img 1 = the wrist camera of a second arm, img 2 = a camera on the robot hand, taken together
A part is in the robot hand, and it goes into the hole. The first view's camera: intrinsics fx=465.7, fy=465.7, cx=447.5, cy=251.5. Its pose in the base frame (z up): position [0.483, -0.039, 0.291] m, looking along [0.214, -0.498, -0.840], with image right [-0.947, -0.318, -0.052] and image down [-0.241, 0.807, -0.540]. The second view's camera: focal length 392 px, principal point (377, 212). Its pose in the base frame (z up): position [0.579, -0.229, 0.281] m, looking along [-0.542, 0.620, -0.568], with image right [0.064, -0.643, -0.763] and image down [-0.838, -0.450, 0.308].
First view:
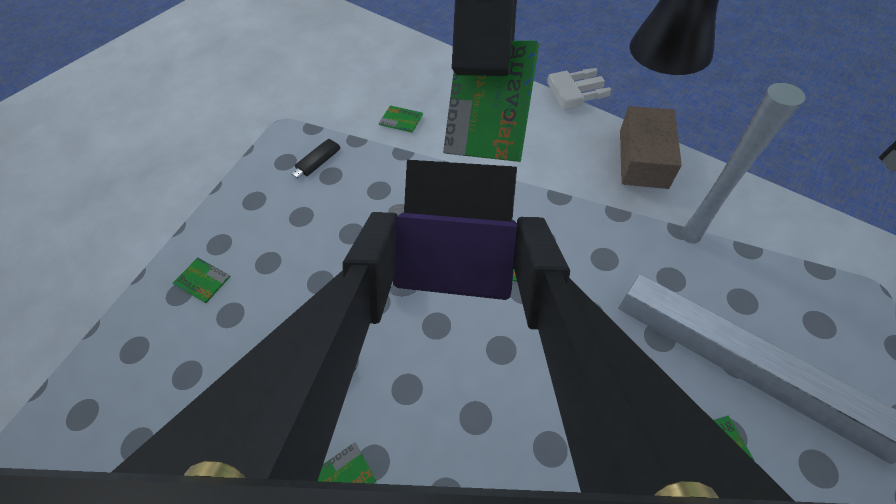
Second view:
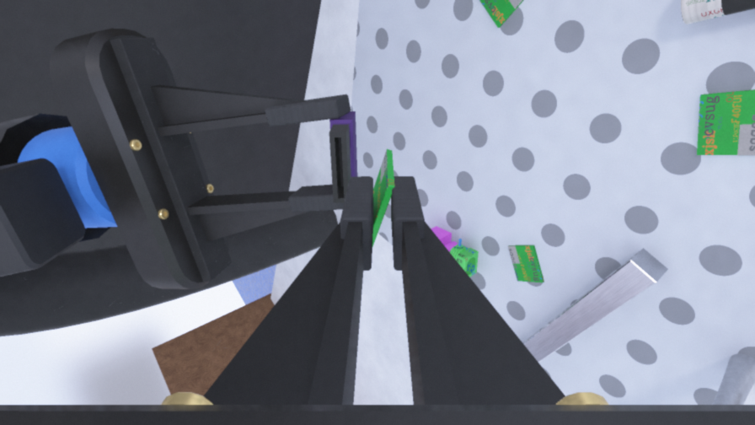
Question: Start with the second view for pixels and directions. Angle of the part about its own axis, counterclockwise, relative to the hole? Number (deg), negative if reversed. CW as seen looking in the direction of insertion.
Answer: -18

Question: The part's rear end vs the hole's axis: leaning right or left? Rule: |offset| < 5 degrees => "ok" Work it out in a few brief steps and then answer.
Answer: Leading end at (379, 178)
30 mm back along its center line: (379, 216)
If it were straight, that would be at (379, 211)
The difference has a component of 1.0 px right
At about 3.21 px/mm, that's 1.0 / 3.21 = 0.3 mm
Its rear end leans asin(0.3 / 30) = 1° that way, so its leading end points left
So: ok

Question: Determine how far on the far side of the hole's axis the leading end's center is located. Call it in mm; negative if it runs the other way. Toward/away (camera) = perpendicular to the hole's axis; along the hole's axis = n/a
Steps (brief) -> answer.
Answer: The second view: leading end at (379, 178), hole at (339, 168)
The first view: leading end at (480, 157), hole at (462, 163)
Let g be the gap along the axis, d the offset away from the second view's camera, and s the offset to the right in the second view
s ≈ 15.6 mm
In the second view it looks -1.2 mm out along the axis: 0.33 g + 0.93 d - 0.15 s = -1.2
In the first view it looks 2.1 mm out along the axis: 1.0 g + 0.01 d - 0.04 s = 2.1
Solving: g = 2.7 mm, d = 0.3 mm
So: +0.3

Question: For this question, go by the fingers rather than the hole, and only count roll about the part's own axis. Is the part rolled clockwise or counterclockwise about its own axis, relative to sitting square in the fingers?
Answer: Clockwise

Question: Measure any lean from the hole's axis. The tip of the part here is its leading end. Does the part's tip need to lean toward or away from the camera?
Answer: It needs to lean away from the camera.
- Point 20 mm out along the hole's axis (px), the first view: (468, 83)
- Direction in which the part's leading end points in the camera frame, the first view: [-0.13, 0.98, 0.16]
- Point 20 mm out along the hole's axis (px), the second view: (333, 187)
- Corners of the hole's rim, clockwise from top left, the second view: (334, 137), (341, 137), (344, 198), (337, 198)
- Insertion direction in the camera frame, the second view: [0.01, -0.42, 0.91]
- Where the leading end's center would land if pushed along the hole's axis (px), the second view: (379, 175)
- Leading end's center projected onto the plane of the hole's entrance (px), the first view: (479, 167)

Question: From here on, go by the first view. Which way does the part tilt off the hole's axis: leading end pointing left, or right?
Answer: Left
